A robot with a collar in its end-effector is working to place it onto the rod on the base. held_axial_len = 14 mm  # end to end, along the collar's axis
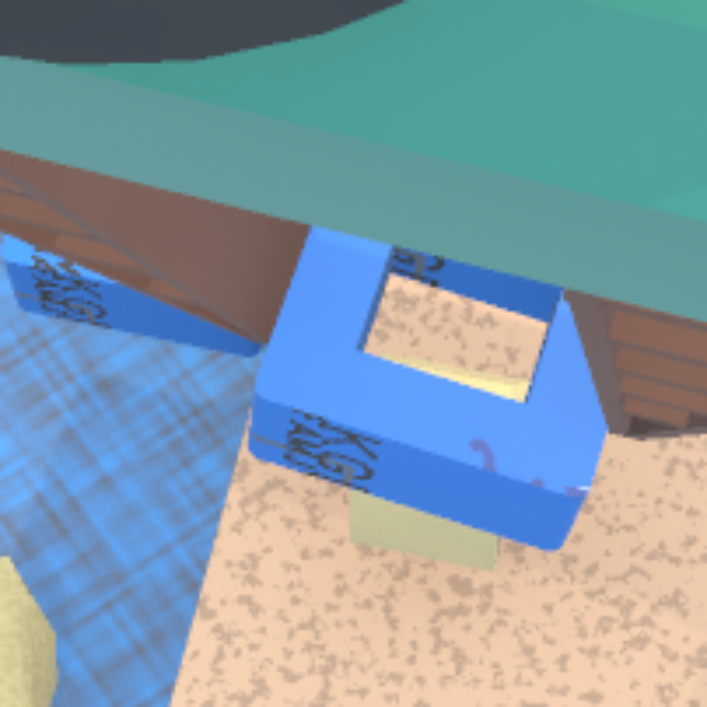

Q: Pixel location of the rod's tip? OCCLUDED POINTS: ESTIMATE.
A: [441, 426]

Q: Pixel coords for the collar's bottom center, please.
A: [446, 367]

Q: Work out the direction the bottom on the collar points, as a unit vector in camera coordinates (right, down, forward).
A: [-0.09, 0.35, 0.93]

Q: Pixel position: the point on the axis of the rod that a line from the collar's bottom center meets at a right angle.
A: [444, 375]

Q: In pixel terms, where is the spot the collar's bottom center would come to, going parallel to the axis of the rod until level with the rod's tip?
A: [443, 418]

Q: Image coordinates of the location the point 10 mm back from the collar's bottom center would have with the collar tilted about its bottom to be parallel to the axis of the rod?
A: [449, 322]

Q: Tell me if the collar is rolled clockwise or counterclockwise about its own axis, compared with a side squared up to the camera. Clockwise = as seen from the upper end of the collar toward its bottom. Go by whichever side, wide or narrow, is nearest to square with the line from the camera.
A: Clockwise

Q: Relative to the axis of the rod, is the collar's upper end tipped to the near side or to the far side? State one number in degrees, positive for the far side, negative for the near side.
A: 2

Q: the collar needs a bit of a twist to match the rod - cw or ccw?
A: ccw

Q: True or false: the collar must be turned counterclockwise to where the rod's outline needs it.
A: True

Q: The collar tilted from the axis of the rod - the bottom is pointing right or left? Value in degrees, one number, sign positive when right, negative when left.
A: -6

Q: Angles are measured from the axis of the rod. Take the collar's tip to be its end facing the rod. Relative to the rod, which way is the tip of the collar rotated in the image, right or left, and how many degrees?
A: Left, 6 degrees

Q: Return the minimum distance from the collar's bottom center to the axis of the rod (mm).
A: 1.0 mm
